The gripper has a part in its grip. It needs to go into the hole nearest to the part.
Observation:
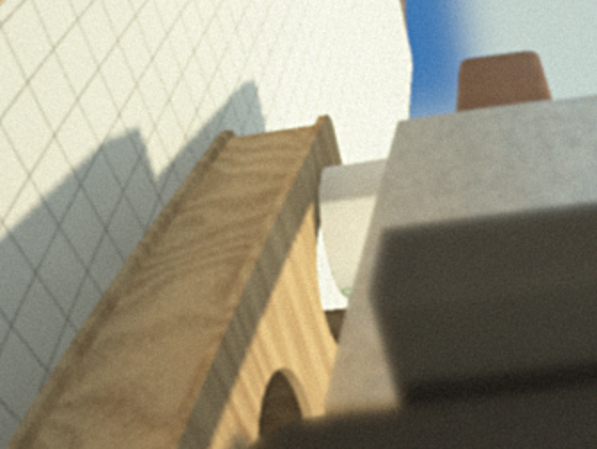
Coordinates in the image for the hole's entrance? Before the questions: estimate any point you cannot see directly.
(337, 282)

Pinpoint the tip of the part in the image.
(335, 233)

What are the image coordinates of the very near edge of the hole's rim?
(319, 286)

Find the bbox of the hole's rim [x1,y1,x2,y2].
[317, 214, 355, 350]

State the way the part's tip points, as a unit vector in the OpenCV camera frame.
[-0.99, 0.16, 0.00]

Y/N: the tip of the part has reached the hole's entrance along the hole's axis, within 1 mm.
Yes

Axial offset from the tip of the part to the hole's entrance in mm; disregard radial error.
1 mm

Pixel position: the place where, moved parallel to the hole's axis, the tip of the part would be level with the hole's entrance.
(331, 234)

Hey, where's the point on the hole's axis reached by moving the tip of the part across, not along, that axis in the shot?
(342, 281)

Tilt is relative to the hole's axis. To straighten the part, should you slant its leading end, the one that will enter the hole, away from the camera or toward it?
away

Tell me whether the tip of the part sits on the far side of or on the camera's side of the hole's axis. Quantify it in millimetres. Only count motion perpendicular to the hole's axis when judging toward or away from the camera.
0 mm

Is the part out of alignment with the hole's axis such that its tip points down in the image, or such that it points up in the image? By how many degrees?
2 degrees down

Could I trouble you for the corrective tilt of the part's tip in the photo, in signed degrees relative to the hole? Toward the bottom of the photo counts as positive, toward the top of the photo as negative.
-2°
